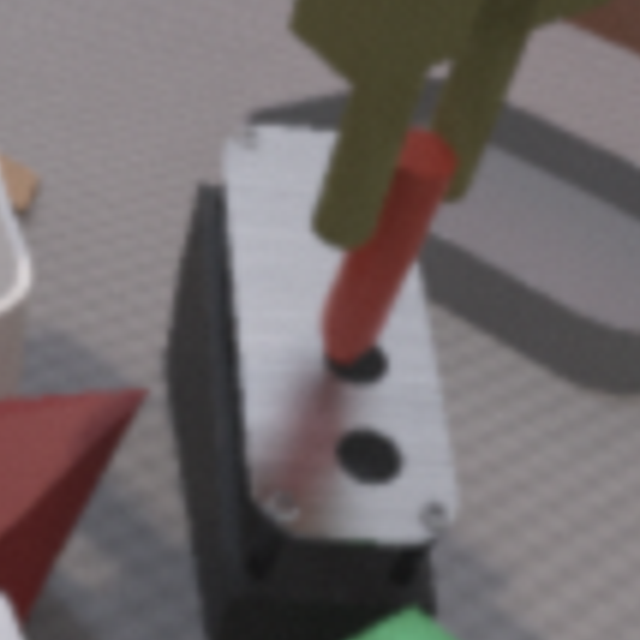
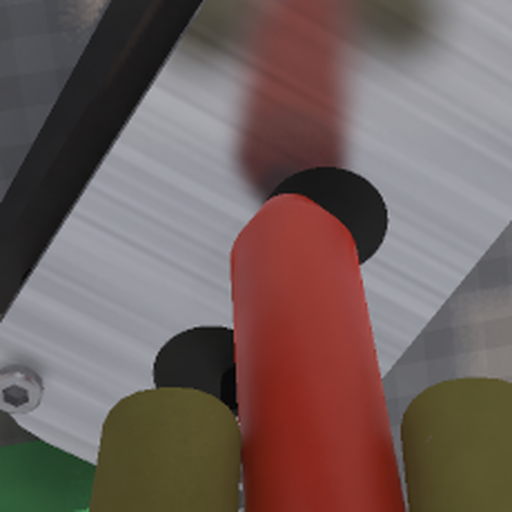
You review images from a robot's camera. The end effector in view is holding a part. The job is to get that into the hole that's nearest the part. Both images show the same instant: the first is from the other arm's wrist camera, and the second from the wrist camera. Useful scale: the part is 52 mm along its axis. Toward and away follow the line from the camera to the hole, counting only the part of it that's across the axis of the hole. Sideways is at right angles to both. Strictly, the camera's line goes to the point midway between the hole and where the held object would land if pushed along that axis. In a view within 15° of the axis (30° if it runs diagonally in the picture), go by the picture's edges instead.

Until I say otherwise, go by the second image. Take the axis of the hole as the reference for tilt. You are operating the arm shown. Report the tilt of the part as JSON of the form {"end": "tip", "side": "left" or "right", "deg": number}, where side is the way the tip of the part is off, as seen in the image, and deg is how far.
{"end": "tip", "side": "left", "deg": 2.9}
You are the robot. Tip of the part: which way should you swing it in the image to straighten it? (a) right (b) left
a
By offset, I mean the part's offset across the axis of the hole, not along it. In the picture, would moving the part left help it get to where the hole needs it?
No
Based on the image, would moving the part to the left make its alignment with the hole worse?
Yes
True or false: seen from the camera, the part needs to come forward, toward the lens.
False
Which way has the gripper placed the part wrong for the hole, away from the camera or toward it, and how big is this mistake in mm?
Toward the camera, 2.1 mm.
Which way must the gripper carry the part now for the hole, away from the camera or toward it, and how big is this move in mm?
Away from the camera, 2.1 mm.
